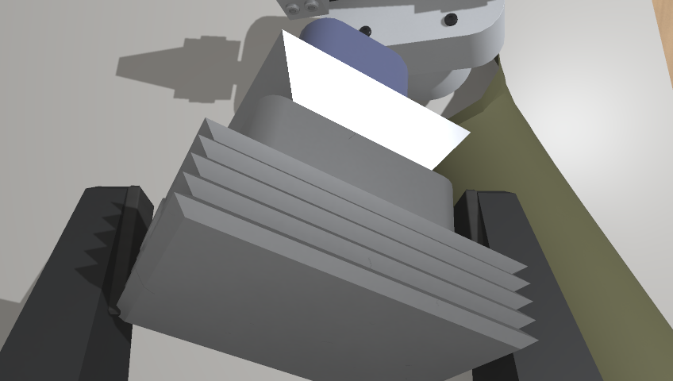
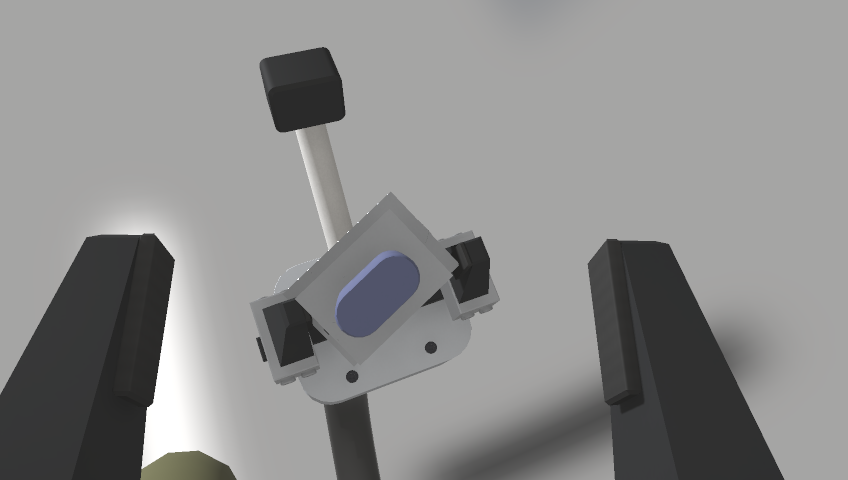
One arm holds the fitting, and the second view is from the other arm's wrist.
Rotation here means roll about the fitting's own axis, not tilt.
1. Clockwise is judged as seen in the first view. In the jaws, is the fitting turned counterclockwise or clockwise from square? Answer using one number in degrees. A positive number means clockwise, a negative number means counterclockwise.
+26

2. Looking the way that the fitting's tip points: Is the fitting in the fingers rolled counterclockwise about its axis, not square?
No

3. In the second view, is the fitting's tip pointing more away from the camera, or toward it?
Toward

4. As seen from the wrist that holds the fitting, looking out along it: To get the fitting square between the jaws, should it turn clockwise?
No

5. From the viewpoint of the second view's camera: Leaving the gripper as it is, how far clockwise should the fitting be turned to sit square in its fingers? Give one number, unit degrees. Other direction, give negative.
+26
